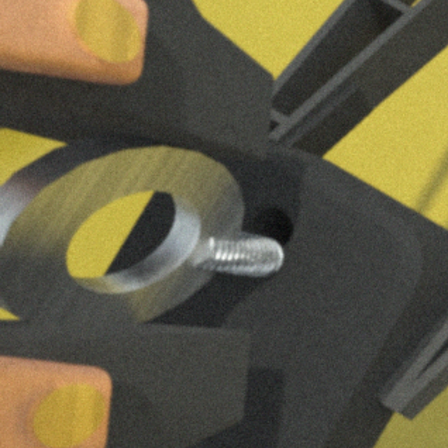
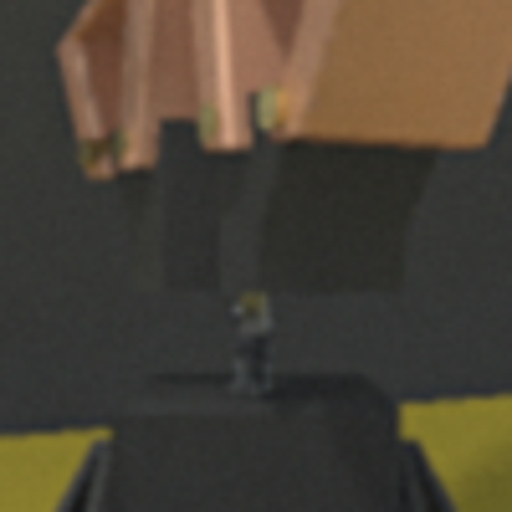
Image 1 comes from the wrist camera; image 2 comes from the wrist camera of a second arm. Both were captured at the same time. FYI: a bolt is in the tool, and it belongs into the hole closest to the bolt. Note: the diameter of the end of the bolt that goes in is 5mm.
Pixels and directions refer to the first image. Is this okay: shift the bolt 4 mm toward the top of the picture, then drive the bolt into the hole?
Not yet. Tilt the bolt's rear end 2° toward the bottom of the picture, pivoting on its tip. Then make that move, and push it straight in.

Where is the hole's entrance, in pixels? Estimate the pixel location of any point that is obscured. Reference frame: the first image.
[268, 229]

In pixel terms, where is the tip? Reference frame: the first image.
[264, 257]

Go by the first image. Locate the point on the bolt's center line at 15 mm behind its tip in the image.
[147, 238]

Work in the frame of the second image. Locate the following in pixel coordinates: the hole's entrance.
[265, 394]

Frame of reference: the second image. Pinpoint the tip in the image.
[253, 390]

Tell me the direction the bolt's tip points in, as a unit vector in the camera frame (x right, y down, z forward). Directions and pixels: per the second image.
[0.00, 0.99, 0.14]

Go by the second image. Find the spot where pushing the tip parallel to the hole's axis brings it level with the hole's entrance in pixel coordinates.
[253, 392]

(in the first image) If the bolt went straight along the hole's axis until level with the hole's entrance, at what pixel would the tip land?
[266, 257]

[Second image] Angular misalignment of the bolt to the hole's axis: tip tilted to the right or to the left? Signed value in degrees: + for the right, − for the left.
0
